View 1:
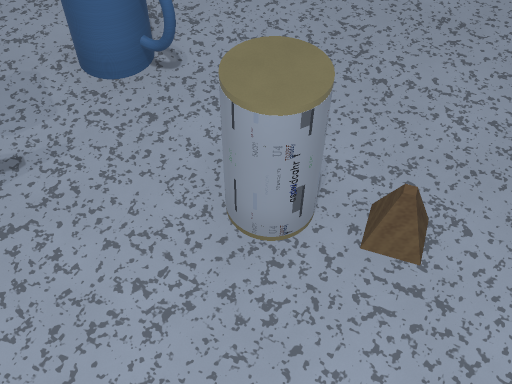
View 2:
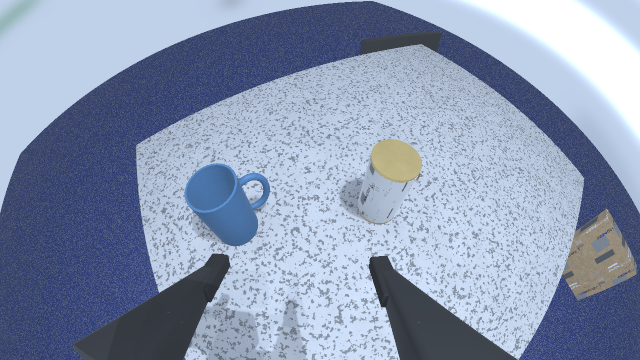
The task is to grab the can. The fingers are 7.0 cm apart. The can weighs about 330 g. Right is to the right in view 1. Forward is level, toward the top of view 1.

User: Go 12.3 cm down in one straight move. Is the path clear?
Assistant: Yes
